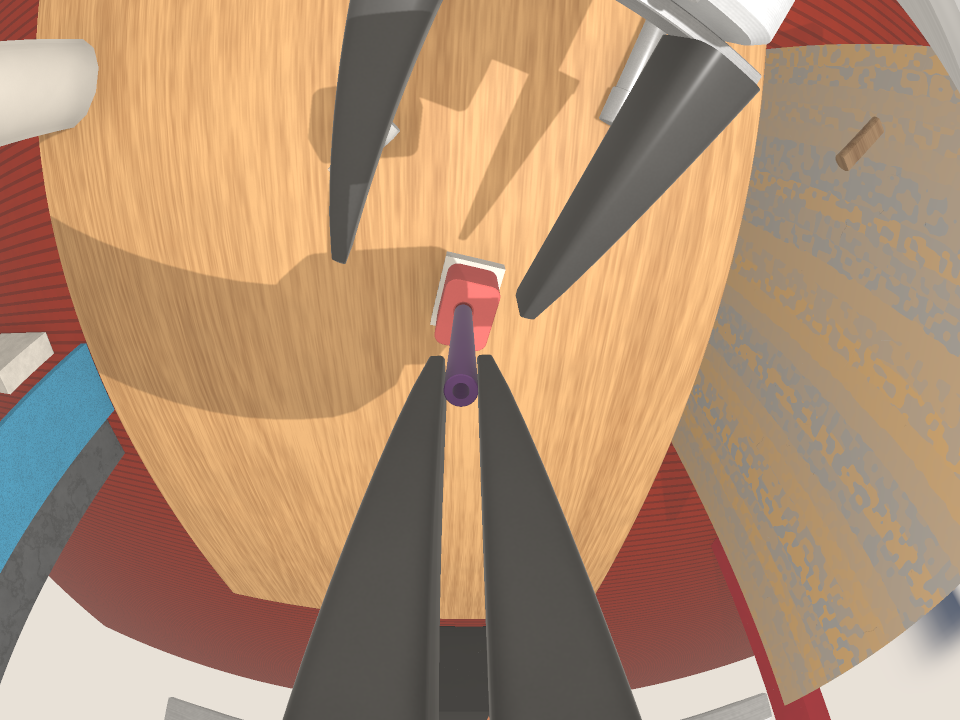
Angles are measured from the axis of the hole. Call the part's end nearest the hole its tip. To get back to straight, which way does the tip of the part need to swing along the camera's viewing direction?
Toward the camera

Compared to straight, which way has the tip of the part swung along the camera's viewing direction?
Away from the camera

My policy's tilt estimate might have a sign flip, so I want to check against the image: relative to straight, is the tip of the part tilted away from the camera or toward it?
The tip is tilted away from the camera.

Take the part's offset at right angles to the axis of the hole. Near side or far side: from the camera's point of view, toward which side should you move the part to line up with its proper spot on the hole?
Far side
